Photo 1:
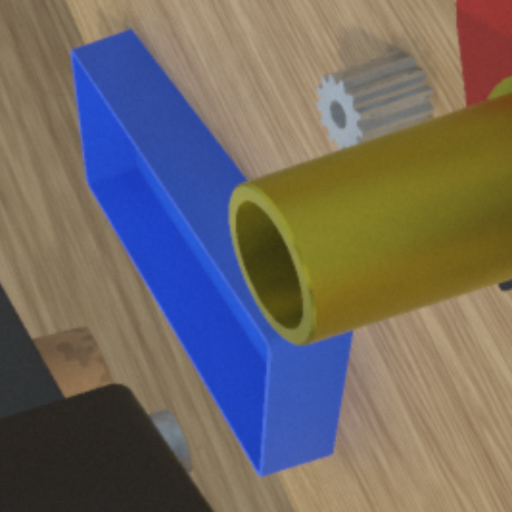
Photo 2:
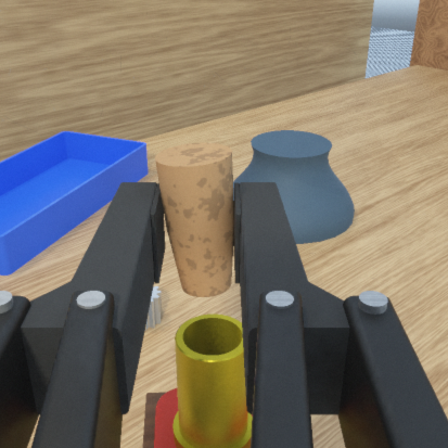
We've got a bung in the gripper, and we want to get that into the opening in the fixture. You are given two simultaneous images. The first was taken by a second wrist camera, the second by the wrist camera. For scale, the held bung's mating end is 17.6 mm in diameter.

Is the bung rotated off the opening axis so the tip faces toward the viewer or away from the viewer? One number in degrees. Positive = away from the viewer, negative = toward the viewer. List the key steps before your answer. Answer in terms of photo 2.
If it were straight, the bung would be seen about 57° from end-on
It's seen about 60° from end-on
Its back end leans 60 - 57 = 3° away from the viewer, so its tip points toward the viewer
=> -3
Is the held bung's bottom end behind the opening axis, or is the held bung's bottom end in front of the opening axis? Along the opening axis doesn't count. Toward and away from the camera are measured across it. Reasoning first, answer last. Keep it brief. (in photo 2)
Photo 2: tip at (206, 284), opening at (212, 335)
Photo 1: tip at (106, 374), opening at (267, 265)
Let g be the gap along the axis, d the offset away from photo 2's camera, and s the offset to the right in photo 2
s ≈ -1.5 mm
In photo 2 it looks 13.6 mm out along the axis: 0.78 g + 0.62 d = 13.6
In photo 1 it looks 6.7 mm across the axis (down is positive): -0.48 d - 0.87 s = 6.7
Solving: g = 26.4 mm, d = -11.2 mm
=> in front
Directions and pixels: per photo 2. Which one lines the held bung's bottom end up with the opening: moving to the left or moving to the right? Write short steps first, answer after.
Tip at (206, 284), opening at (212, 335)
Gap along the axis ≈ 26.3 mm
Pushed straight in, it lands at (207, 360)
Its miss has a component of 5.1 px to the left
Scale that way ≈ 3.35 px/mm
Offset = 5.1 / 3.35 = 1.5 mm
=> right
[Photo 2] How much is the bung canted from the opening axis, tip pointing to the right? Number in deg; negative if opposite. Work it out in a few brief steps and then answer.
Tip at (206, 284)
30 mm back along its center line: (196, 178)
If it were straight, that would be at (205, 181)
The difference has a component of 9.3 px to the left
At about 4.09 px/mm, that's 9.3 / 4.09 = 2.3 mm
Its back end leans asin(2.3 / 30) = 4° that way, so its tip points to the right
=> 4
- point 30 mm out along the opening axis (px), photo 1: (51, 336)
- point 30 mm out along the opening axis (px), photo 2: (211, 251)
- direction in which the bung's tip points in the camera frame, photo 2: [0.08, 0.90, 0.42]
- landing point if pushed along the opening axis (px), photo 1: (311, 308)
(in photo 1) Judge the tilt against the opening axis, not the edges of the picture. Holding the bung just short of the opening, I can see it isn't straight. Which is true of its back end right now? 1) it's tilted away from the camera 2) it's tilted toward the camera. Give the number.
1
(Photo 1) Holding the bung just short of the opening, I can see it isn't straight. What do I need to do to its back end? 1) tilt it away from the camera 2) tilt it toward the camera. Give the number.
2
